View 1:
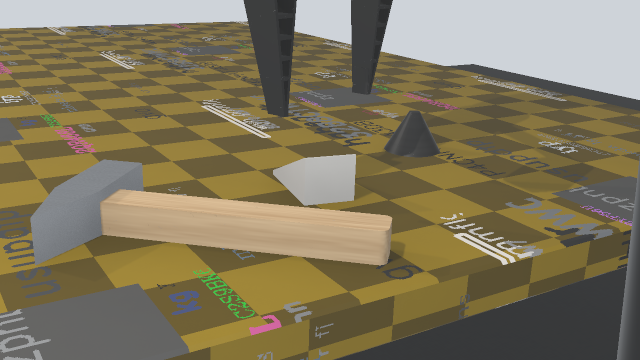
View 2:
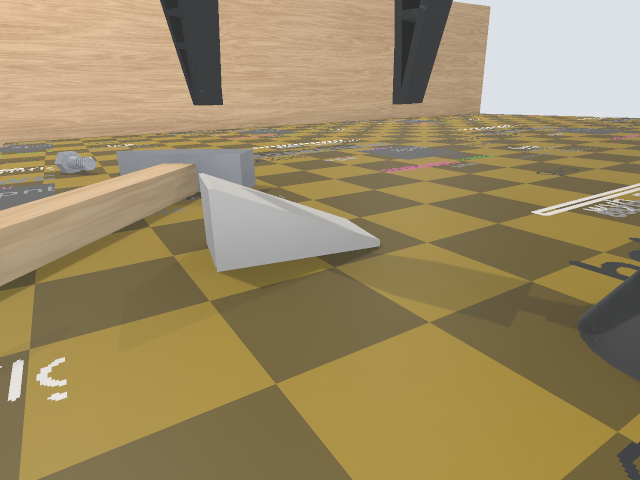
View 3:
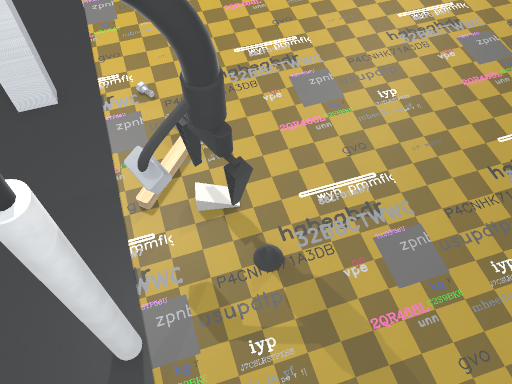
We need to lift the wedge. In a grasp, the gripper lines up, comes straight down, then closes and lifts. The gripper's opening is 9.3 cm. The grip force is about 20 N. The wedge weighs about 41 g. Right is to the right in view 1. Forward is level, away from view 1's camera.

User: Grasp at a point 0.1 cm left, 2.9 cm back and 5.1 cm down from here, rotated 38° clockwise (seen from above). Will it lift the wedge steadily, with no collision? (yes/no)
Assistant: yes
